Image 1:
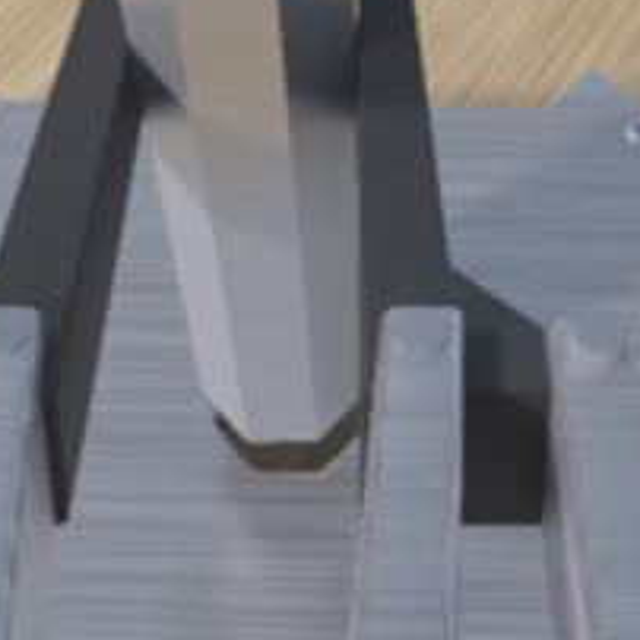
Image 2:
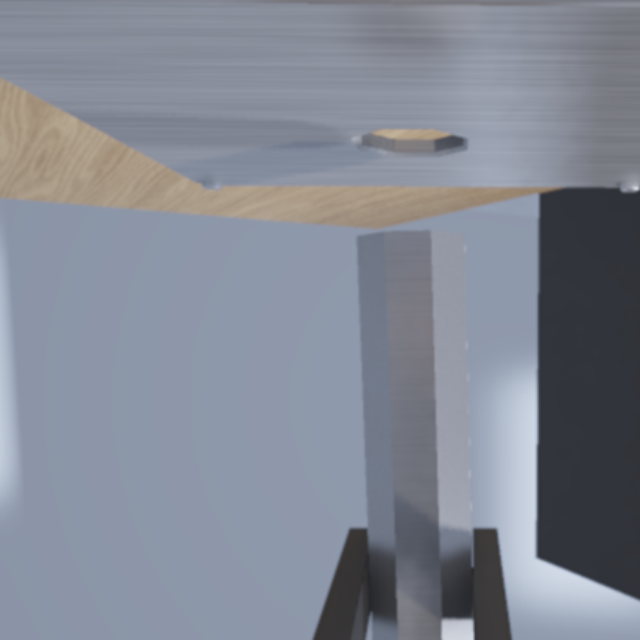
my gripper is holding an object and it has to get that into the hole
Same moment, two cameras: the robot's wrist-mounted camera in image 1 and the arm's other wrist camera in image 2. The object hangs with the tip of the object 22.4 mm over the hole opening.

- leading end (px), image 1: [285, 356]
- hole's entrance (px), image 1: [291, 391]
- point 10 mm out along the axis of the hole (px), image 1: [290, 365]
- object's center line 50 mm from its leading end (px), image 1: [266, 192]
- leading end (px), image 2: [412, 237]
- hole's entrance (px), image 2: [411, 144]
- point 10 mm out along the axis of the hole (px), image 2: [411, 187]
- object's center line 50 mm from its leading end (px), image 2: [418, 444]
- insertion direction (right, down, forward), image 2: [0.00, -0.99, -0.11]
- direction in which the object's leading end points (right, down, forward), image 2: [-0.02, -0.99, -0.11]
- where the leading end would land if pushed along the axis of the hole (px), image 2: [411, 140]
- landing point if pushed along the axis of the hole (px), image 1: [289, 415]

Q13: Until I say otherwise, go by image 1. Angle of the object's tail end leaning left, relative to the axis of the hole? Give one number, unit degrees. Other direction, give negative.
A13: +1

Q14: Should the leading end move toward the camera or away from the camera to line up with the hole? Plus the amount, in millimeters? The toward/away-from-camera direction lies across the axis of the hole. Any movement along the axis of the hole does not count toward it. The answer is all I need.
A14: away, 4 mm

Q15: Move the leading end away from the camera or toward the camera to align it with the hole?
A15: away
